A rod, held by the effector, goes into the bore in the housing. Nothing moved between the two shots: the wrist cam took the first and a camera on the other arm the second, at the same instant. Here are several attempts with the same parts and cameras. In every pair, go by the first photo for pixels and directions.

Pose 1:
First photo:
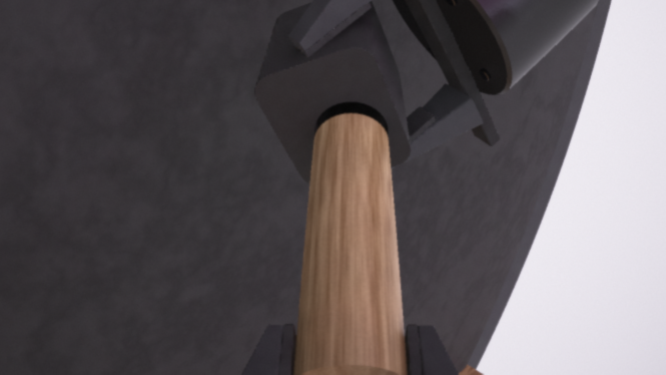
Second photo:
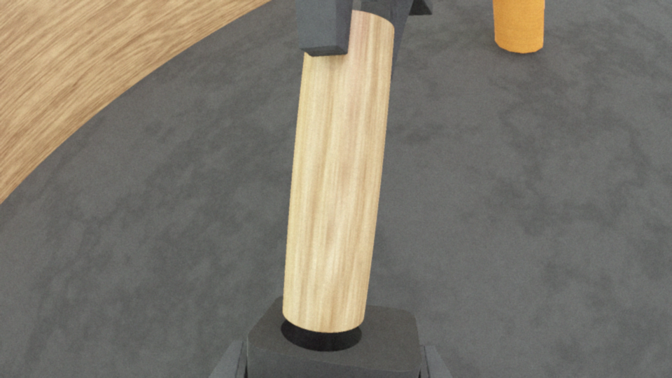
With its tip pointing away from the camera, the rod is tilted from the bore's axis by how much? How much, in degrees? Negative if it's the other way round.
0

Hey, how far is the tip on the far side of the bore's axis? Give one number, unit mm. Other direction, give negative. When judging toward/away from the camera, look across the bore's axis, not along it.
0.0

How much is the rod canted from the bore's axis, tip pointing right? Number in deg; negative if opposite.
0

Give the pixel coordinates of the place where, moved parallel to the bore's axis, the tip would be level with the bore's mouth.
x=351, y=132

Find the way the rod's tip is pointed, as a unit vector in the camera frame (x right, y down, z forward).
[0.00, -0.56, 0.83]

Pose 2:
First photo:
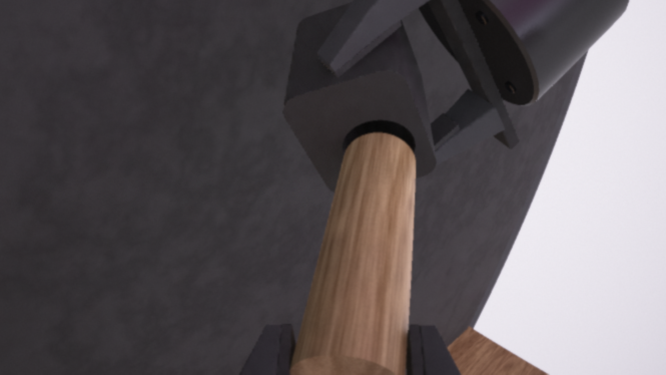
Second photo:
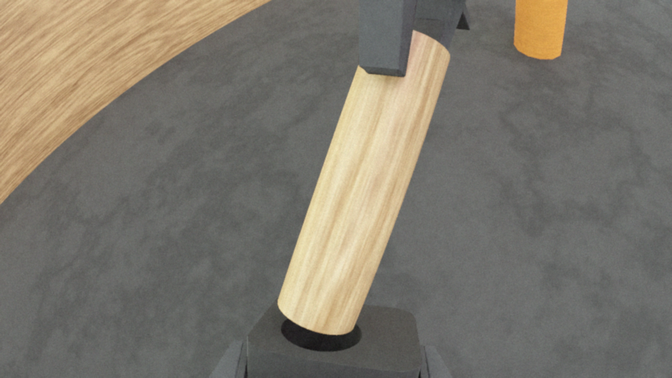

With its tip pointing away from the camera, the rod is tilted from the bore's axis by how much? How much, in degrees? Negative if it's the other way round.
12

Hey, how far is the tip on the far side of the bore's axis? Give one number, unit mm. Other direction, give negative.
2.4

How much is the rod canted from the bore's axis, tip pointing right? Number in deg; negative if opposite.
6

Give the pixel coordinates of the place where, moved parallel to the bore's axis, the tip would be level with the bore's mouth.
x=378, y=152

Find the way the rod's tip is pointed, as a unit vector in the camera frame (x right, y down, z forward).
[0.12, -0.46, 0.88]

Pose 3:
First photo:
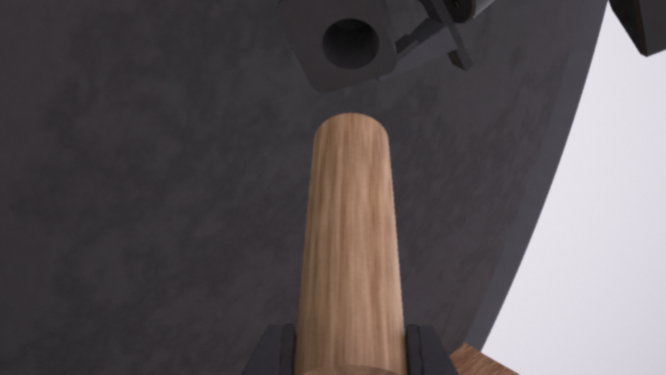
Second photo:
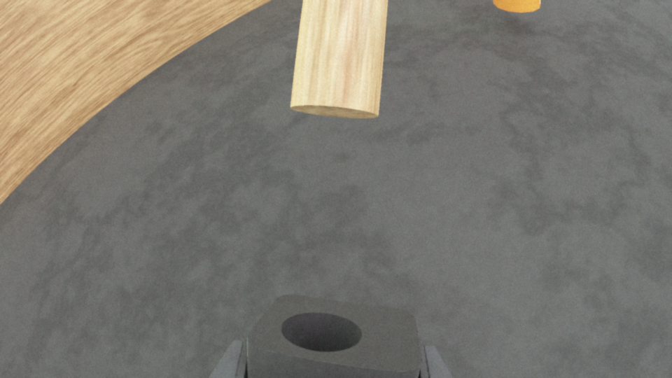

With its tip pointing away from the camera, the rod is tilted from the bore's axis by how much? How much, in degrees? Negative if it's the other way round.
0

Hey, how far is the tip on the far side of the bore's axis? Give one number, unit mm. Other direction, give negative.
2.4

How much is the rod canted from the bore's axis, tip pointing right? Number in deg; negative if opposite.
0

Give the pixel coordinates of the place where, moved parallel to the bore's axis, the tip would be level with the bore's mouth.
x=351, y=49

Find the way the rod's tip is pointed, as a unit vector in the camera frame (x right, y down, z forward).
[0.00, -0.56, 0.83]
